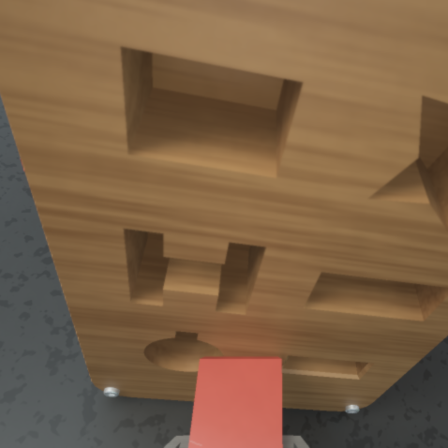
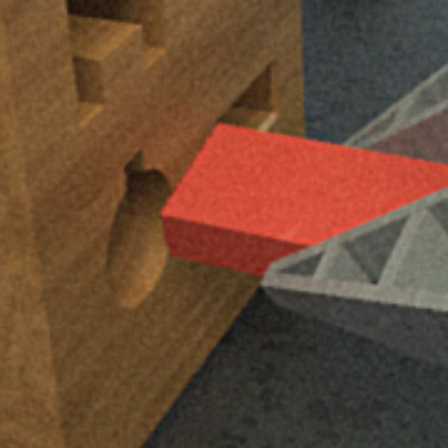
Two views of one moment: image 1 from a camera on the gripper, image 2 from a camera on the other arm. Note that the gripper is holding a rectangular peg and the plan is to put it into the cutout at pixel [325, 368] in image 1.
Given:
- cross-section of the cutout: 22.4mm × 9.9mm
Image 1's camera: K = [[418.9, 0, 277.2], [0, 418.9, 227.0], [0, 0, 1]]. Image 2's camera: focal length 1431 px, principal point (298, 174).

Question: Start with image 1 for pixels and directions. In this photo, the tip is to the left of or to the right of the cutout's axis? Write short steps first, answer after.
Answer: Tip at (242, 361), cutout at (325, 368)
Gap along the axis ≈ 0.2 mm
Pushed straight in, it lands at (242, 361)
Its miss has a component of 83.4 px to the left
Scale that way ≈ 3.67 px/mm
Offset = 83.4 / 3.67 = 22.7 mm
Final answer: left
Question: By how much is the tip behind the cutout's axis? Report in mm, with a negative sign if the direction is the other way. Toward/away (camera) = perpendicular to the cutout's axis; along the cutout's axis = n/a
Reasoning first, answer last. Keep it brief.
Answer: Image 1: tip at (242, 361), cutout at (325, 368)
Image 2: tip at (188, 187), cutout at (249, 117)
Let g be the gap along the axis, d the offset away from image 1's camera, and s the offset to the right in image 1
s ≈ -22.7 mm
In image 1 it looks -2.7 mm out along the axis: 0.92 g + 0.38 d + 0.04 s = -2.7
In image 2 it looks 12.1 mm across the axis (down is positive): 0.72 d - 0.7 s = 12.1
Solving: g = 0.2 mm, d = -5.3 mm
Final answer: -5.3
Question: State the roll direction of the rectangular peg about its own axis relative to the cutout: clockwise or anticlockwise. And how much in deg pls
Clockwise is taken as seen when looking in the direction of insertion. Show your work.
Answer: Across its tip, its midline runs from (206, 361) to (277, 361)
Matched to the cutout, that would run from (206, 358) to (276, 364)
So it's rolled about 12° anticlockwise
Final answer: anticlockwise, 12°
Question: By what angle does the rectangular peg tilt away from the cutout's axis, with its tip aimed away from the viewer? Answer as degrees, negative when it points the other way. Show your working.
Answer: If it were straight, the rectangular peg would be seen about 67° from end-on
It's seen about 67° from end-on
Its tail end leans 67 - 67 = 0°
Final answer: 0
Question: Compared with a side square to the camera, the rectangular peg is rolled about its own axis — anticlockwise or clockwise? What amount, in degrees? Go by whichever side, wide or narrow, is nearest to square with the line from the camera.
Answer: anticlockwise, 5°
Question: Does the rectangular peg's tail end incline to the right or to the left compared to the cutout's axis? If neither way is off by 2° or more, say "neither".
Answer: neither
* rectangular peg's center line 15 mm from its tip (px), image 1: (238, 420)
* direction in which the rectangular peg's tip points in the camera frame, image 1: [0.00, -0.75, 0.66]
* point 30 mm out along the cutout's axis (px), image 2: (421, 148)
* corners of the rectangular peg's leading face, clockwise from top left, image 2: (211, 131), (217, 162), (165, 244), (158, 213)
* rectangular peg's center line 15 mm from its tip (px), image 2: (278, 205)
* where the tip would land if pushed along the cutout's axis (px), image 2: (187, 186)
